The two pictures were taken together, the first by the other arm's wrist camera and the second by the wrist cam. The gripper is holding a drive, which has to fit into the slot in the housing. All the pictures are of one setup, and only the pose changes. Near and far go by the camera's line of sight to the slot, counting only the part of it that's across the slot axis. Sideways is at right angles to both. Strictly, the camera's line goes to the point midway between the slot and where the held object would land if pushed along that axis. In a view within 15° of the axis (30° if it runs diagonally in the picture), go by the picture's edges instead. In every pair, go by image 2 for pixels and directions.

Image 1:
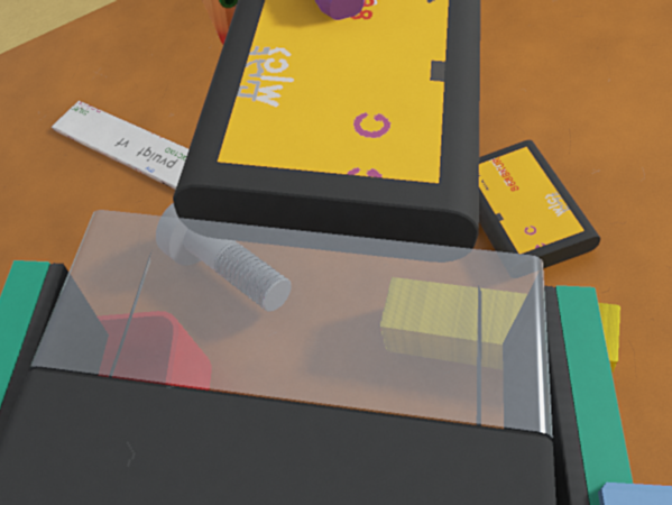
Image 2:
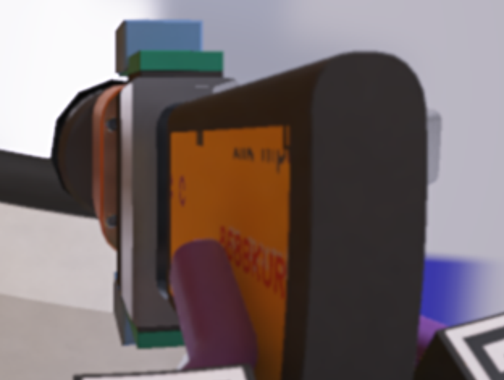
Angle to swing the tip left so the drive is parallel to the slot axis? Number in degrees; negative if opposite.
0
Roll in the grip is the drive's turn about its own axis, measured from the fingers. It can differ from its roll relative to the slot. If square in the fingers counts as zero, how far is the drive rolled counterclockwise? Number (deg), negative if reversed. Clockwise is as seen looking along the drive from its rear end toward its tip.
0
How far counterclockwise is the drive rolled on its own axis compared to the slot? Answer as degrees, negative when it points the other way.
0
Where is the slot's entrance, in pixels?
(187, 204)
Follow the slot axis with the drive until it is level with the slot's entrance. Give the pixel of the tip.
(187, 204)

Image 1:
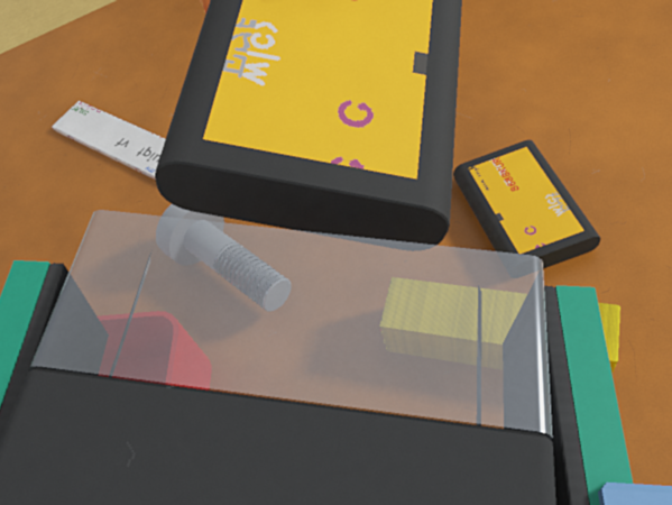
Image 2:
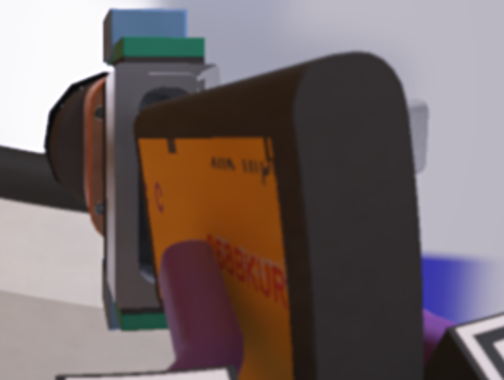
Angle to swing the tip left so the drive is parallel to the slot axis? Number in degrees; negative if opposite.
-4
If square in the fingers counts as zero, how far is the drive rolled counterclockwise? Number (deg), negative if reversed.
8
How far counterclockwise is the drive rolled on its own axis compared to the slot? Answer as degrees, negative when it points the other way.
8
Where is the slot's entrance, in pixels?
(168, 187)
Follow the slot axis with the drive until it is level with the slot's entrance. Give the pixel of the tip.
(164, 203)

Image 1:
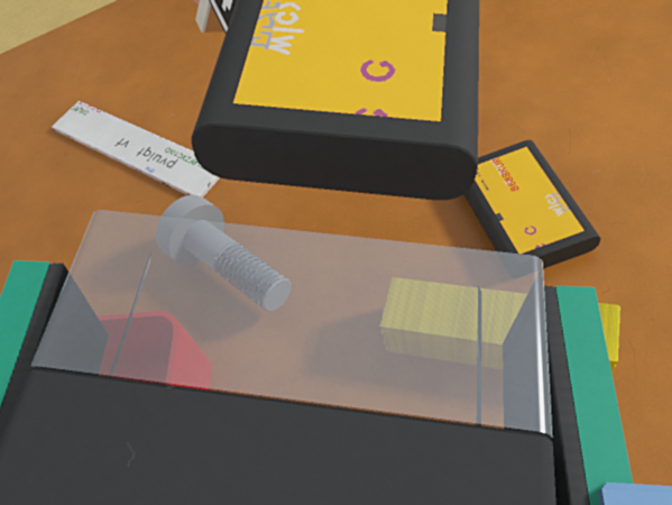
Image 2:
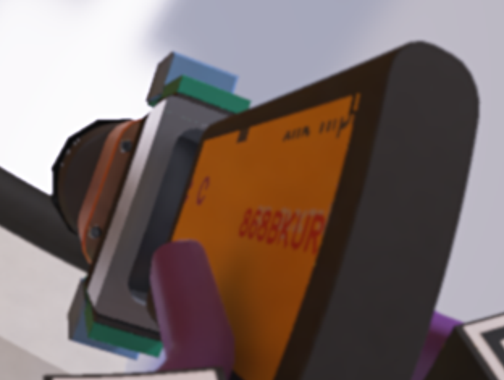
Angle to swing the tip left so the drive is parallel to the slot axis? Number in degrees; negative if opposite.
0
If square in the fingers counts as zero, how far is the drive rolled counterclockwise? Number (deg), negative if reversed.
-20
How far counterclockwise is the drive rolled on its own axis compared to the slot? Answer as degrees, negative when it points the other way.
0
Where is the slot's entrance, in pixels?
(178, 218)
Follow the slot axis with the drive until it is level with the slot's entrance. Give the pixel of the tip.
(178, 219)

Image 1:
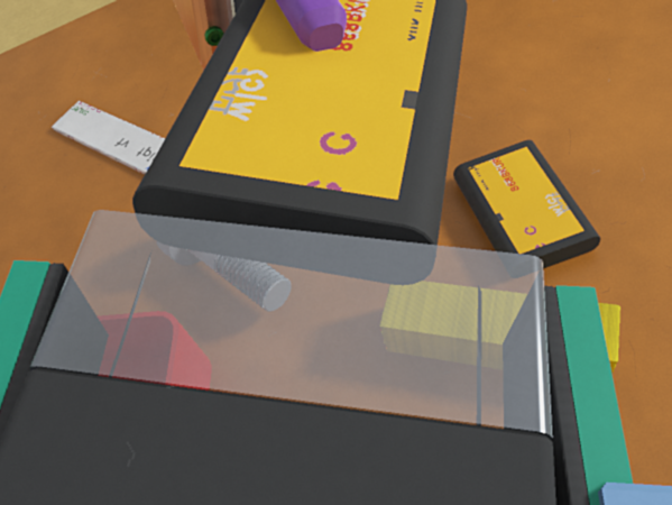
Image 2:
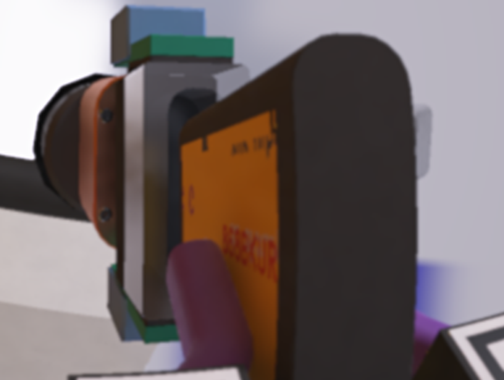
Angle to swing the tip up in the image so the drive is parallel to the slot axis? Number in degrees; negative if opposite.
1
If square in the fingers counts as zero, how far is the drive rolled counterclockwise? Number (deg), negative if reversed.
0
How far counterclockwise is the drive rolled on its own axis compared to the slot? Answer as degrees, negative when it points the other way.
0
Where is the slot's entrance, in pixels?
(198, 192)
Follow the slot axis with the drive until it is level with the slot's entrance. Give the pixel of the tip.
(200, 218)

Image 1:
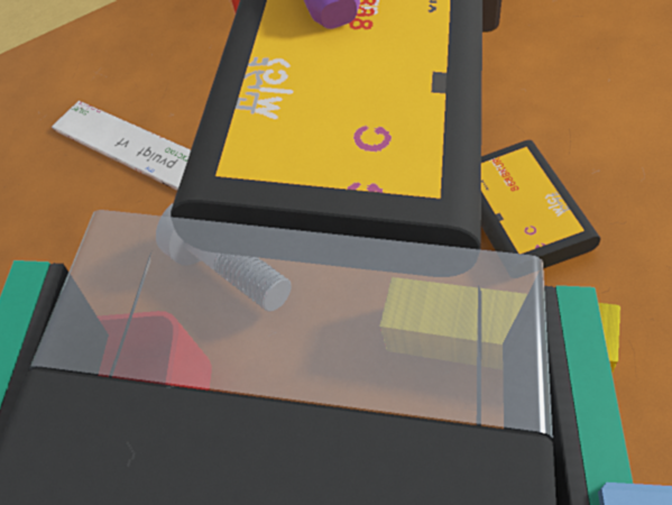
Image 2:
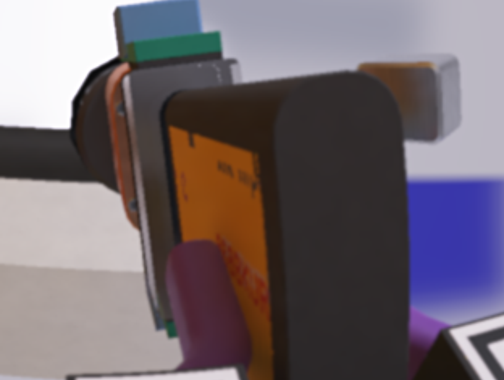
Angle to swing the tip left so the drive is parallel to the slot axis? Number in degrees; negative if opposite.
0
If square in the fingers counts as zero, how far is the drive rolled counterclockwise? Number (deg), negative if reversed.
7
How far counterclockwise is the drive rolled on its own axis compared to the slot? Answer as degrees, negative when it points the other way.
0
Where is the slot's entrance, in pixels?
(200, 192)
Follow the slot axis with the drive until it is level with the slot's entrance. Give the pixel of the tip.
(199, 191)

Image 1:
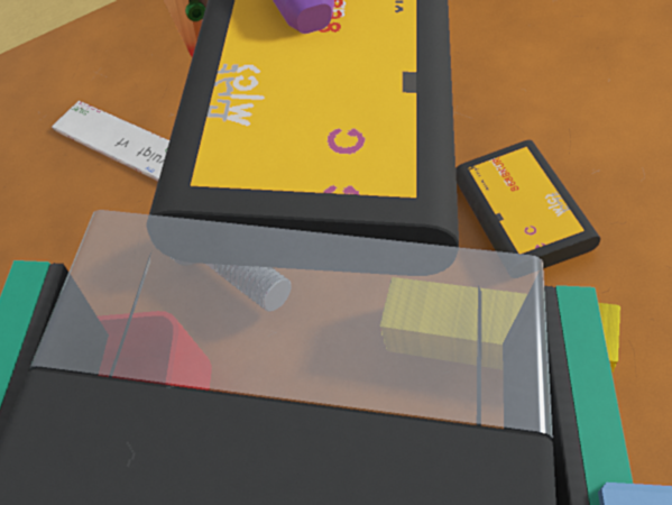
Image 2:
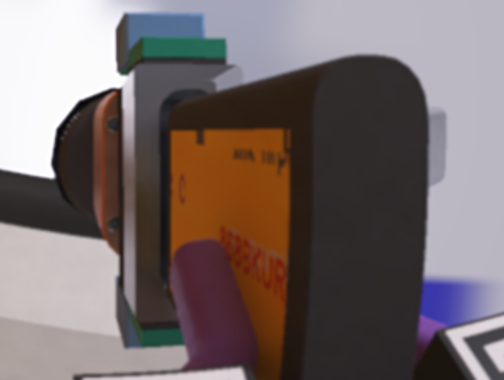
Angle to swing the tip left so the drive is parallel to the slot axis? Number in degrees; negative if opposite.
0
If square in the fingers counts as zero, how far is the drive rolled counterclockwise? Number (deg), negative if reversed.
0
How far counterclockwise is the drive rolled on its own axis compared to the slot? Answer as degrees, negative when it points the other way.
0
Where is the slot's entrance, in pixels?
(191, 193)
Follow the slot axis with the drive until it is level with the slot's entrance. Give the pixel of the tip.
(191, 205)
